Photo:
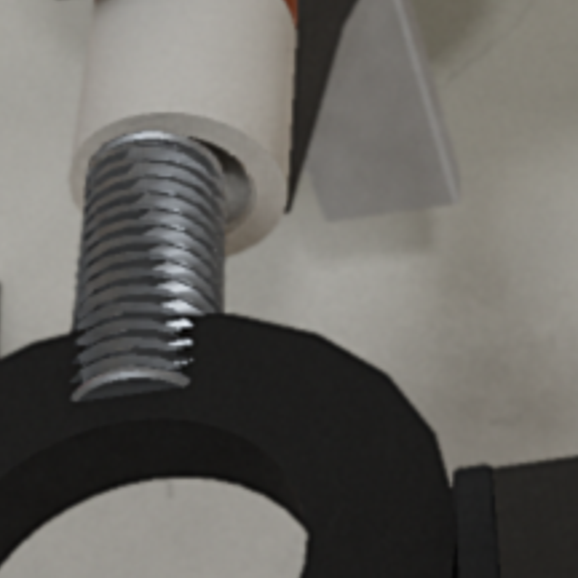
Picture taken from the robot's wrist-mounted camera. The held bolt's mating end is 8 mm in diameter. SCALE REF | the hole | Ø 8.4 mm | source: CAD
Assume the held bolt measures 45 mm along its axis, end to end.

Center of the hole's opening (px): (178, 190)
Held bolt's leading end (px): (156, 178)
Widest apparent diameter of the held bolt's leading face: 139 px
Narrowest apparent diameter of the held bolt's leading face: 99 px
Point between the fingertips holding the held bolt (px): (139, 564)
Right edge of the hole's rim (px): (250, 199)
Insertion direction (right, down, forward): [-0.08, -0.79, 0.61]
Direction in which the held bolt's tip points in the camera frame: [-0.12, -0.76, 0.64]
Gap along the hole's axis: 2.5 mm
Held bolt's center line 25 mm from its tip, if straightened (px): (117, 541)
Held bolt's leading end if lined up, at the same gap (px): (175, 221)
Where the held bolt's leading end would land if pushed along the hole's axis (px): (160, 147)
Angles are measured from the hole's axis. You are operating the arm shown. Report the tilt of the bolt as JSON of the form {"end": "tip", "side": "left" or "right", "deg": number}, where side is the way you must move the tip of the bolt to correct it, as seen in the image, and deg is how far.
{"end": "tip", "side": "right", "deg": 2}
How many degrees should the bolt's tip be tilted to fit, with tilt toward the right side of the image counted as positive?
2°
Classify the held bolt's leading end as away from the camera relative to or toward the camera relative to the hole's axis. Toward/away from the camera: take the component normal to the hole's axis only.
Toward
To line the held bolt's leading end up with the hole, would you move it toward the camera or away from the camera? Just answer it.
Away
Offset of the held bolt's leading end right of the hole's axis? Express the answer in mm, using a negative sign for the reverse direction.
-1.3
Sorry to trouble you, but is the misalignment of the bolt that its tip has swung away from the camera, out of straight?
Yes
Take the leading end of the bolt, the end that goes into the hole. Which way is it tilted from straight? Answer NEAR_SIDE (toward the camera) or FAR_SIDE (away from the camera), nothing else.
FAR_SIDE
